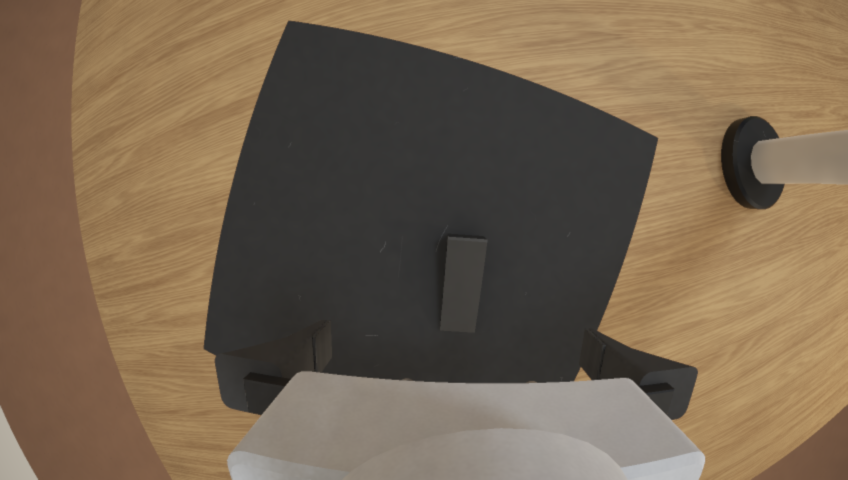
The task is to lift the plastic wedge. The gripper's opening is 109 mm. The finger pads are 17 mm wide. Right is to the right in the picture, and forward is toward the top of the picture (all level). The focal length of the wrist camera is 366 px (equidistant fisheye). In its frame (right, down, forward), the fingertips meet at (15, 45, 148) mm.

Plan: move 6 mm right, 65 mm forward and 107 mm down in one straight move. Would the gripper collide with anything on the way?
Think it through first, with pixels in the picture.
Path of the gripper's tip: (459, 346) to (462, 193)
Height above the table: 132 mm to 25 mm
Nothing is in the way.
Answer: No.
